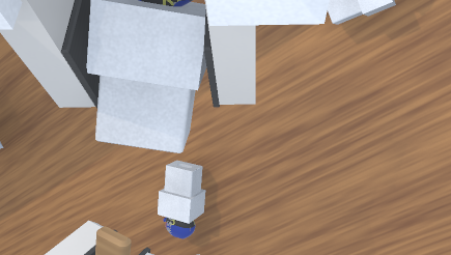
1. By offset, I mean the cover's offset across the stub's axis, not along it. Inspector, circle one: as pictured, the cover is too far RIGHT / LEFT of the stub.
Right

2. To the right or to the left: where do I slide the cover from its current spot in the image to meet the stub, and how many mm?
To the left, 6 mm

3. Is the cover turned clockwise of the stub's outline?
No.
